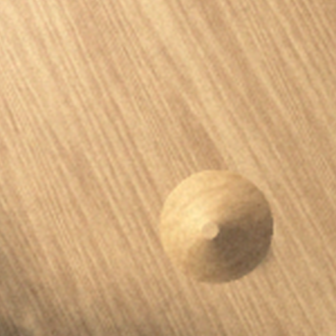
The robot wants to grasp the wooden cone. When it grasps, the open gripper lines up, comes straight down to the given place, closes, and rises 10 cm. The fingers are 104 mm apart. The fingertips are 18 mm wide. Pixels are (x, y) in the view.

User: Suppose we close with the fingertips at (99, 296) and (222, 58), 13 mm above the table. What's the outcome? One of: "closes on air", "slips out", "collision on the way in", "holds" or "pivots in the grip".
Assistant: closes on air
